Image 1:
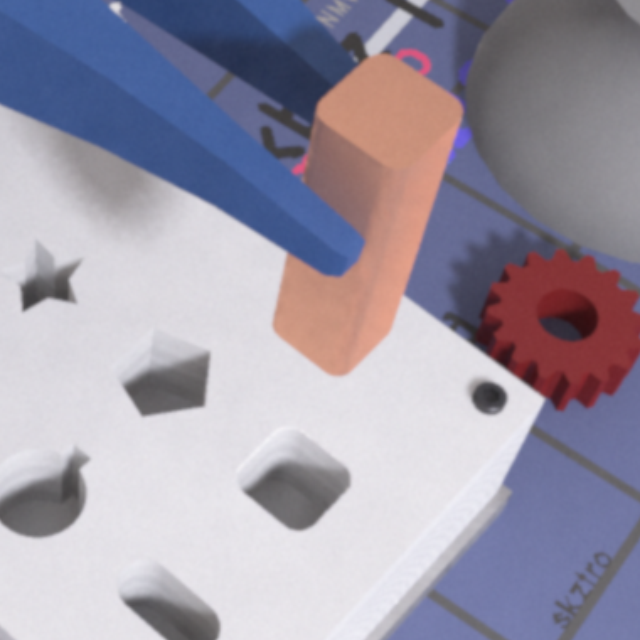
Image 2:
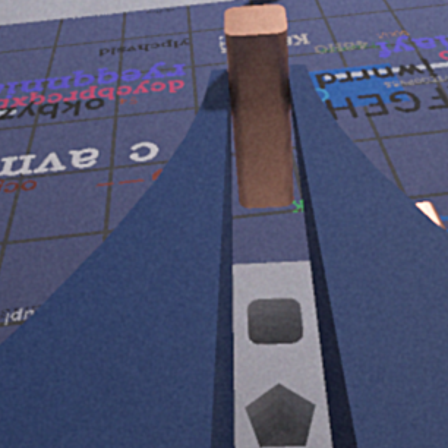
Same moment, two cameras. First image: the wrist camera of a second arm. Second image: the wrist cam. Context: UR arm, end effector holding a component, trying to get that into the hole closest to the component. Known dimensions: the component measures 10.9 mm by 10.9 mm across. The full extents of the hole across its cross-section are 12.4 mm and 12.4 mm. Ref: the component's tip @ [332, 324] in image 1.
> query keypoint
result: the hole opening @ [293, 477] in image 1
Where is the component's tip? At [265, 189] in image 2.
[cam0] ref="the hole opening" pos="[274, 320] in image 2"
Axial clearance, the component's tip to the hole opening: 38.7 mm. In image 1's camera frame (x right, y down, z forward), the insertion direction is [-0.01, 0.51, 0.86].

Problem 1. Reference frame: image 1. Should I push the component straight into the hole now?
Yes. It's lined up and straight, so push it straight in.

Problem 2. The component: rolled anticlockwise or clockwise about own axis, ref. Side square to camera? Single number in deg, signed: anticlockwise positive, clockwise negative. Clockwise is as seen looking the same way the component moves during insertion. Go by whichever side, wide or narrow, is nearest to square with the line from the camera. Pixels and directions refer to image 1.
-26
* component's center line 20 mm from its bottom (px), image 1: [359, 223]
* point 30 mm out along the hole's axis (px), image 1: [324, 365]
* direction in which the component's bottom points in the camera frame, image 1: [-0.01, 0.50, 0.86]
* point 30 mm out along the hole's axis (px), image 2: [267, 220]
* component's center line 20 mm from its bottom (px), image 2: [260, 106]
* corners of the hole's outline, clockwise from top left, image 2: [246, 299], [299, 297], [304, 342], [247, 345]
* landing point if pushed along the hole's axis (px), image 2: [274, 322]
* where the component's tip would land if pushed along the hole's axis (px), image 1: [291, 475]
